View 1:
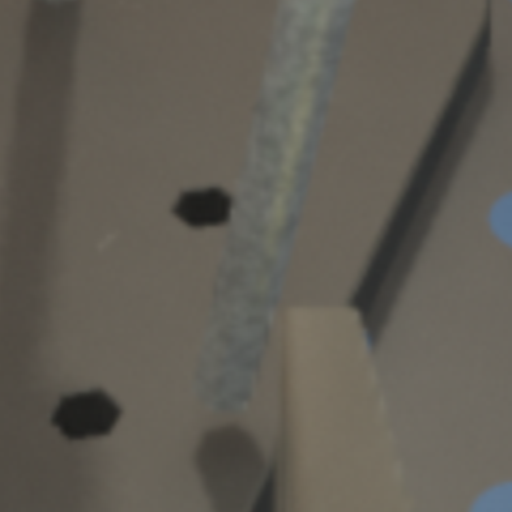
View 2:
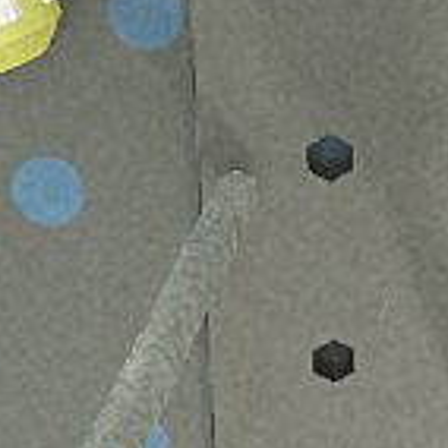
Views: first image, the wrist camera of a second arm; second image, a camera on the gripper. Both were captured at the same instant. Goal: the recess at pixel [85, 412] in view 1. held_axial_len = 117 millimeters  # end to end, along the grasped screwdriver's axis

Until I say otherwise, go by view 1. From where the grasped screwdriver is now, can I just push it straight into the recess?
No. Swing the grasped screwdriver's tail end 13 degrees left and 3 degrees closer to the camera, pivoting on its tip. Move the grasped screwdriver 10.4 mm left and 2.2 mm farther from the camera. Then guide it straight in.
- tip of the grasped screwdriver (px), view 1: (222, 394)
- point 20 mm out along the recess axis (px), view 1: (65, 213)
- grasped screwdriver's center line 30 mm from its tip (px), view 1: (301, 64)
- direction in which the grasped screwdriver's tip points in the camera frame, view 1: [-0.18, 0.84, 0.52]
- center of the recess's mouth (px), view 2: (329, 159)
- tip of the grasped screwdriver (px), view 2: (238, 188)
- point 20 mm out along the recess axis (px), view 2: (330, 214)
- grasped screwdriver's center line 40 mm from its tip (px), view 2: (148, 375)
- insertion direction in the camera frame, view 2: [-0.07, -0.44, 0.90]
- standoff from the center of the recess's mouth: 2.9 mm
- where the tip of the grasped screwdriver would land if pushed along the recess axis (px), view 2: (240, 180)
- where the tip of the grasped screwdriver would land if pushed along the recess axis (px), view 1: (223, 422)

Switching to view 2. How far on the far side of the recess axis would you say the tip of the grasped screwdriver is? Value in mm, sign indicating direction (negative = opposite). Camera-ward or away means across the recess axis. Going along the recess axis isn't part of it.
+3.4
